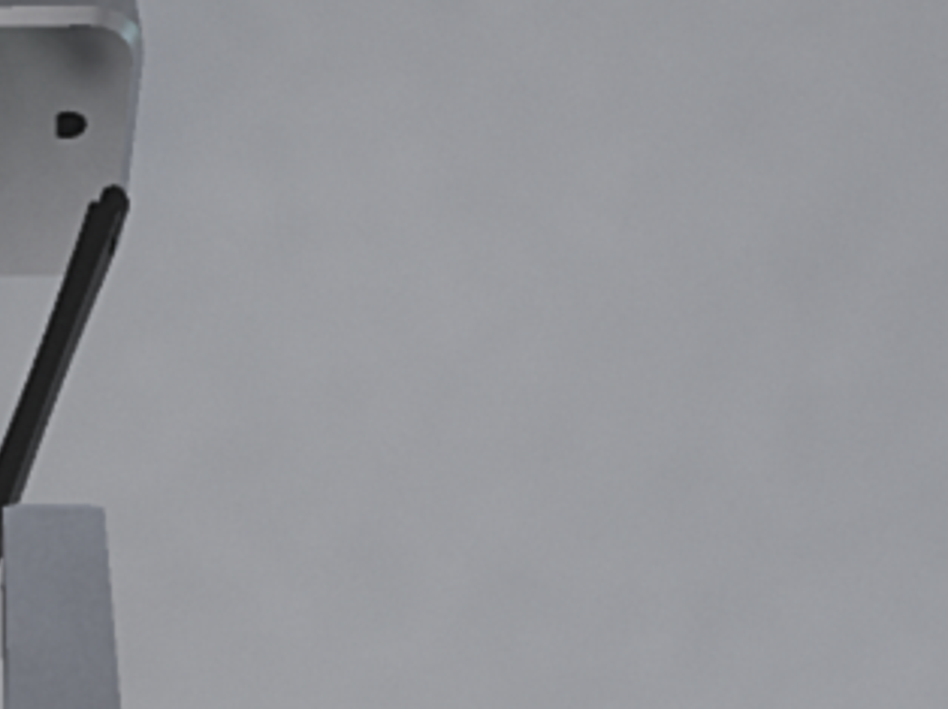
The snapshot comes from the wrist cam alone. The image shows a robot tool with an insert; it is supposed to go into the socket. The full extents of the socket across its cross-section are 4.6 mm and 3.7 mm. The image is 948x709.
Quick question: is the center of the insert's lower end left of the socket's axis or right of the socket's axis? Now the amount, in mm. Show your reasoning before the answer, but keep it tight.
Tip at [115, 193], socket at [67, 125]
Gap along the axis ≈ 9.9 mm
Pushed straight in, it lands at [107, 134]
Its miss has a component of 38.4 px right
Scale that way ≈ 8.5 px/mm
Offset = 38.4 / 8.5 = 4.5 mm
Answer: right, 4.5 mm
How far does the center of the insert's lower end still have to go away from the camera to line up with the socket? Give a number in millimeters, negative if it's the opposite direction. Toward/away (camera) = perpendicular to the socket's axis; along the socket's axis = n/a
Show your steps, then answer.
Tip at [115, 193], socket at [67, 125]
Gap along the axis ≈ 9.9 mm
Pushed straight in, it lands at [107, 134]
Its miss has a component of 14.0 px farther from the camera
Scale that way ≈ 6.14 px/mm
Offset = 14.0 / 6.14 = 2.3 mm
Answer: -2.3
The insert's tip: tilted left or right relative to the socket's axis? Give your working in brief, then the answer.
Tip at [115, 193]
30 mm back along its center line: [49, 368]
If it were straight, that would be at [144, 408]
The difference has a component of 88.3 px left
At about 10.13 px/mm, that's 88.3 / 10.13 = 8.7 mm
Its tail end leans asin(8.7 / 30) = 17° that way, so its tip points right
Answer: right
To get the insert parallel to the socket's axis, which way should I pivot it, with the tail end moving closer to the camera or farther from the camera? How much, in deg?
farther, 12°
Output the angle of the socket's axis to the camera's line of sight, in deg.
43°
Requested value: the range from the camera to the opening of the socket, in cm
17.2 cm
